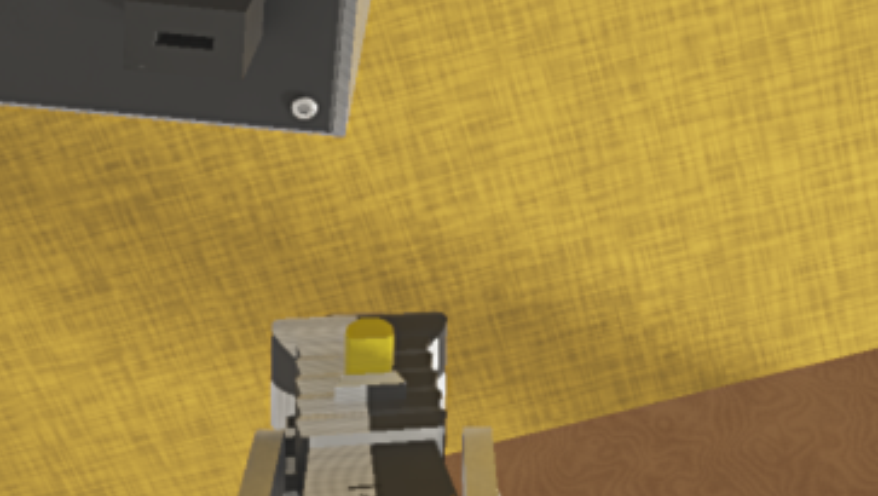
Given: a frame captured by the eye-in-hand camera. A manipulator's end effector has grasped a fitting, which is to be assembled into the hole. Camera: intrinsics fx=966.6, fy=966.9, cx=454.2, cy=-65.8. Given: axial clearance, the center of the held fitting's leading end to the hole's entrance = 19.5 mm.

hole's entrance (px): (184, 41)
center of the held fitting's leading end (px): (354, 317)
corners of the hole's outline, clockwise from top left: (155, 32), (213, 37), (212, 50), (155, 44)
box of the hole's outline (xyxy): [155, 32, 213, 50]
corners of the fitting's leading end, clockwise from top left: (326, 314), (381, 311), (381, 320), (326, 323)
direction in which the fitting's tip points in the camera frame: [-0.16, -0.16, 0.97]
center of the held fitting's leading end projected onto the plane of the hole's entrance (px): (363, 241)
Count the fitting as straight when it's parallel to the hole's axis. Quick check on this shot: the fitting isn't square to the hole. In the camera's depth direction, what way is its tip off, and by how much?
Away from the camera, 10°
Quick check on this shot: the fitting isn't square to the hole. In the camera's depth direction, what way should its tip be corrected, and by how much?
Toward the camera, 10°
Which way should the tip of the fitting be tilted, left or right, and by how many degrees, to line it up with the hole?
Right, 5 degrees
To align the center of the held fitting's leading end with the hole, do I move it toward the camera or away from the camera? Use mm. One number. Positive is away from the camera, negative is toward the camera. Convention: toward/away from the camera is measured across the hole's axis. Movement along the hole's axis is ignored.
-26.5
